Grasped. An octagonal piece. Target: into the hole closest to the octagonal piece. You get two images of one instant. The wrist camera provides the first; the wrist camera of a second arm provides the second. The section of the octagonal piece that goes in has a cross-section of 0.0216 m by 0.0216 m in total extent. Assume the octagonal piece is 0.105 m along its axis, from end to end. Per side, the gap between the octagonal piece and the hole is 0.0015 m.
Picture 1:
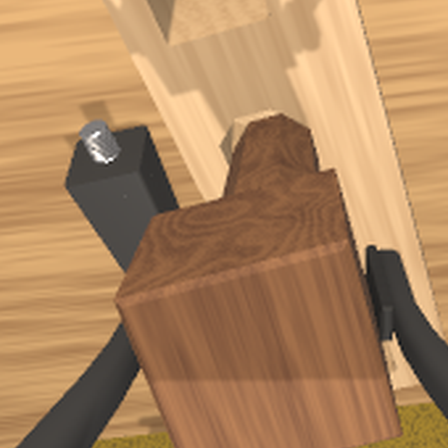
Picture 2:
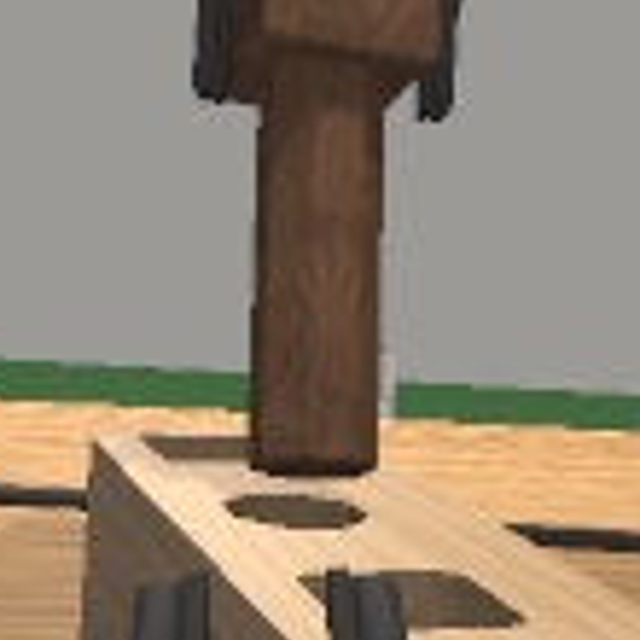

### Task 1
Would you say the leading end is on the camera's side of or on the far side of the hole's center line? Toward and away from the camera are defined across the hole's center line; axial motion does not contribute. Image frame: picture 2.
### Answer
Far side
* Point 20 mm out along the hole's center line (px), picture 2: [304, 398]
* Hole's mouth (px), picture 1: [266, 148]
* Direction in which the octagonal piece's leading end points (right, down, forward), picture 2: [-0.02, 0.98, -0.18]
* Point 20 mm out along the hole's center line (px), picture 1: [267, 194]
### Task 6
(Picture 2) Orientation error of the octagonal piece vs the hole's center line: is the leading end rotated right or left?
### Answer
Right
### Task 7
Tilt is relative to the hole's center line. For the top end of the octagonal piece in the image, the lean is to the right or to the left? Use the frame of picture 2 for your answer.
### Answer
left
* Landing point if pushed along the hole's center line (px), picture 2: [309, 507]
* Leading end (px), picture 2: [312, 471]
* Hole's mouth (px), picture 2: [295, 510]
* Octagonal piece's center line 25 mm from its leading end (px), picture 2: [315, 334]
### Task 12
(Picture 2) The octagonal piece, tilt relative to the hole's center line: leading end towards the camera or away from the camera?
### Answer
Towards
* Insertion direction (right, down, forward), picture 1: [-0.06, -0.65, 0.76]
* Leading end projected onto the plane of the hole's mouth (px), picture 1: [275, 139]
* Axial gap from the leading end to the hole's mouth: 6.5 mm
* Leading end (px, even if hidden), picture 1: [276, 153]
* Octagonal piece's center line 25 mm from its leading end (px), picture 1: [274, 183]
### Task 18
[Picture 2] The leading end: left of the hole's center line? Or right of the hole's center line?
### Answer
Right
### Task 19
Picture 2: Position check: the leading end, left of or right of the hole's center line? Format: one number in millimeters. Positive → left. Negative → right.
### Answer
-2.5
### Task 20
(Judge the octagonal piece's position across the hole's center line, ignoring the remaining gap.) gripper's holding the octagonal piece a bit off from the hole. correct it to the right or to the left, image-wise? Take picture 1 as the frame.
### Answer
to the left
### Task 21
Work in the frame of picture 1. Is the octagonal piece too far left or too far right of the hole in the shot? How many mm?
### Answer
Right, 2.7 mm
